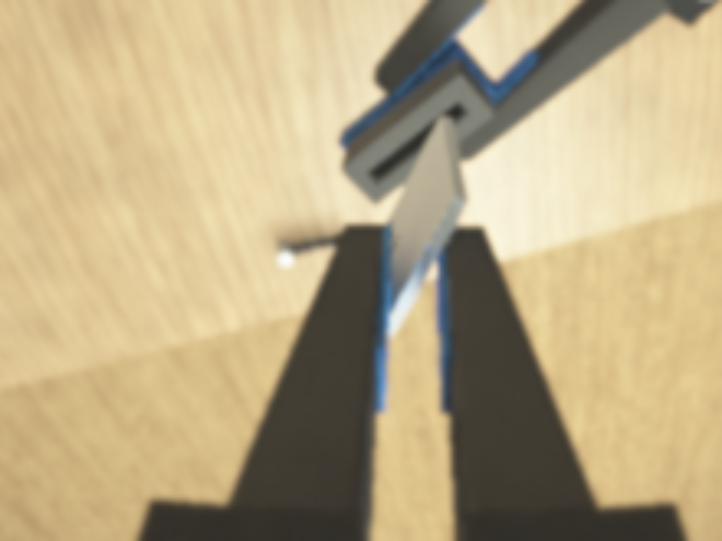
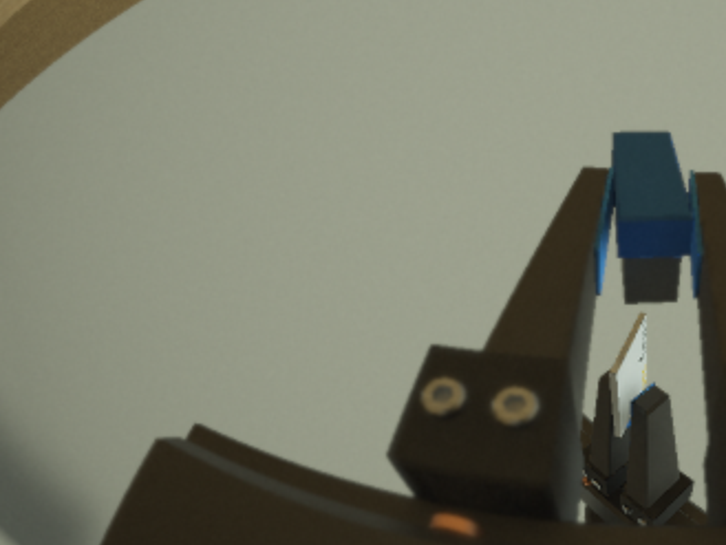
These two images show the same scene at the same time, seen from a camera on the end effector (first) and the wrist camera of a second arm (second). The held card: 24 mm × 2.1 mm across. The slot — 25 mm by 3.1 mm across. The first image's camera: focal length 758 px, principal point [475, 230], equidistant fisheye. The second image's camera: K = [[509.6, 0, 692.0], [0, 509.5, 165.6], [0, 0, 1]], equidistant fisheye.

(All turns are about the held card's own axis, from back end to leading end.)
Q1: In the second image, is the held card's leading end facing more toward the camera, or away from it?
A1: Toward
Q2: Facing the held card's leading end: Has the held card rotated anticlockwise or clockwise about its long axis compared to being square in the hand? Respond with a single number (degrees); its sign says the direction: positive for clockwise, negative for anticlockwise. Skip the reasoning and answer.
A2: -24.5
